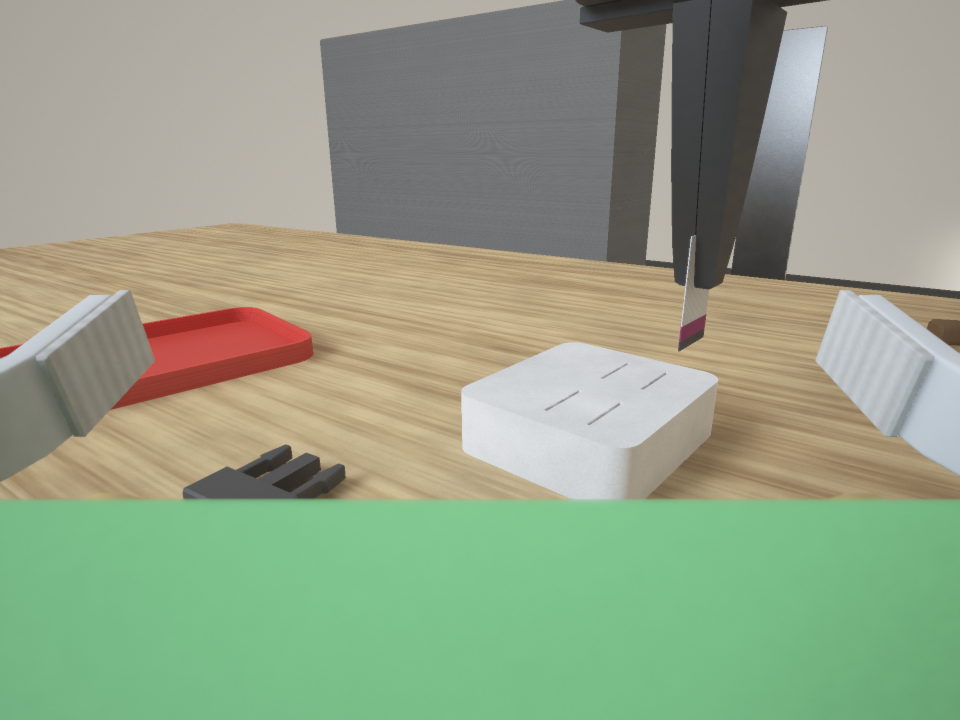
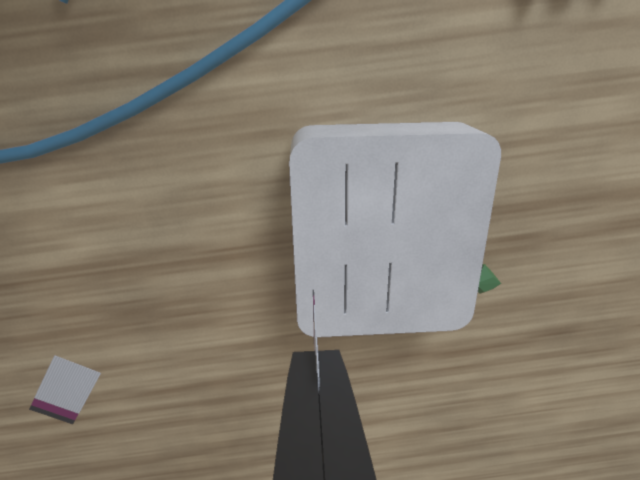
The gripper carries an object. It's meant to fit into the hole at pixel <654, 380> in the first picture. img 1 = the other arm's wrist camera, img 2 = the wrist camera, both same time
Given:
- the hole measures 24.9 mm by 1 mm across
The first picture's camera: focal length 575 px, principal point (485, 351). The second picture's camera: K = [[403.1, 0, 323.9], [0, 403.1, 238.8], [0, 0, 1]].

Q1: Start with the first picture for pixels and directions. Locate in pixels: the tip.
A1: (691, 344)
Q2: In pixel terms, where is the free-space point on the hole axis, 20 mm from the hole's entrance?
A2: (659, 336)
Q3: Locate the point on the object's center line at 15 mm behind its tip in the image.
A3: (695, 308)
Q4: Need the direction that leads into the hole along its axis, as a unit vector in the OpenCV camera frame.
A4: [0.00, 0.94, 0.33]
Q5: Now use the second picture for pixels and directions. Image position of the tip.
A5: (313, 316)
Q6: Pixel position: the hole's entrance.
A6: (345, 290)
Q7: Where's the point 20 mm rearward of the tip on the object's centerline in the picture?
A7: (315, 352)
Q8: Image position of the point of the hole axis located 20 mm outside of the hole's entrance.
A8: (350, 318)
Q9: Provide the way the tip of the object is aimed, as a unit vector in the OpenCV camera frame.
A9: [-0.06, -0.42, 0.90]
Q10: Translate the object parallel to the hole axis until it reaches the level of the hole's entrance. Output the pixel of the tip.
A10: (312, 288)
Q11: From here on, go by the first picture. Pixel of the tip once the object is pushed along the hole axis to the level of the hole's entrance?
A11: (685, 389)
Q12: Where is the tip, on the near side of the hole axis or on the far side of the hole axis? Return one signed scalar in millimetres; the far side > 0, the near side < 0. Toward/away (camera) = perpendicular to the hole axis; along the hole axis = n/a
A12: -6.5
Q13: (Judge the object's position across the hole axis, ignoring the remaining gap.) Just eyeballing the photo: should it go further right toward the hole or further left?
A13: It should go further left.
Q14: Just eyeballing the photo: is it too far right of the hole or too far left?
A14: It's too far right.
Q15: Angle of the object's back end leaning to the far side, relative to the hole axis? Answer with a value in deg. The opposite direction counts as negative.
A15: 0
